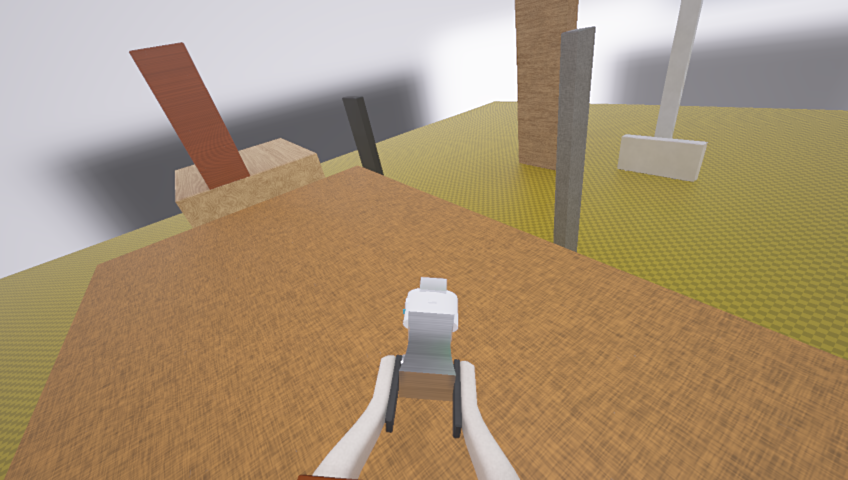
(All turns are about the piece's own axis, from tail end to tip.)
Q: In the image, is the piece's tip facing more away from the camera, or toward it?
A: Away
